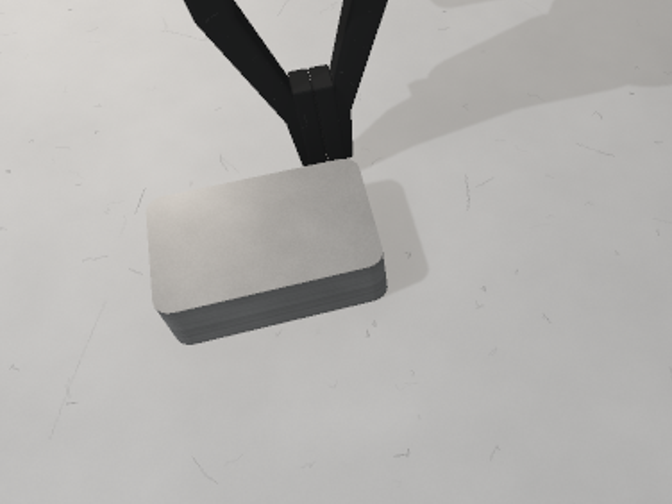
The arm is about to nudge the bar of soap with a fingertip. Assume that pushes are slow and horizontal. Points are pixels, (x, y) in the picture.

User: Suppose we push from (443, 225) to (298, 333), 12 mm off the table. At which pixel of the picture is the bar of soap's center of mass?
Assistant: (269, 248)

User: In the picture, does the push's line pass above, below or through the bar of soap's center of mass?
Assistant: Below it

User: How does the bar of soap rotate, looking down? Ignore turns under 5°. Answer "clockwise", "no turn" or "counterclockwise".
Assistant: clockwise
